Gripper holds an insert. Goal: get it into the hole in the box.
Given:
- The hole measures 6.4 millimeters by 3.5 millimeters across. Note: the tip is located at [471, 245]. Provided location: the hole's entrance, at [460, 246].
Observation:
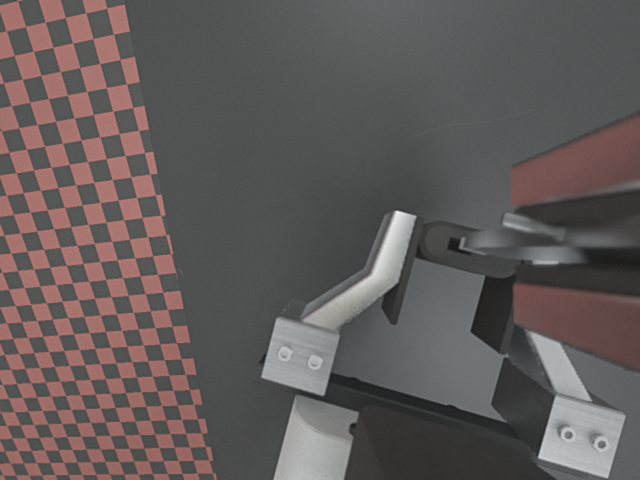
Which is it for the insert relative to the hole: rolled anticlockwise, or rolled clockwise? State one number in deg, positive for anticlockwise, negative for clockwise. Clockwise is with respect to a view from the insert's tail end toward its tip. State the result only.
0
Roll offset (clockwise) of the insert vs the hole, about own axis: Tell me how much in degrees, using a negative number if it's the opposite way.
0
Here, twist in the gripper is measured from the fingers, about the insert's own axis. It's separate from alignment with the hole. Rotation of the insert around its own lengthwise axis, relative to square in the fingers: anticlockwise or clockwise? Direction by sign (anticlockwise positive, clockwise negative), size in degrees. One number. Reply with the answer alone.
-15
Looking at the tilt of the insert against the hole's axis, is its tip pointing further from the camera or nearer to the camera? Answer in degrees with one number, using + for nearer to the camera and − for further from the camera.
0
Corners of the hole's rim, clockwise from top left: [450, 236], [474, 242], [471, 255], [446, 249]
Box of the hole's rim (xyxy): [446, 236, 474, 255]
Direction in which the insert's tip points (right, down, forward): [0.05, 0.02, 1.00]
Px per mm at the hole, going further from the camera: 3.9
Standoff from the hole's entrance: 6.5 mm
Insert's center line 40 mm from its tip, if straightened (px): [596, 244]
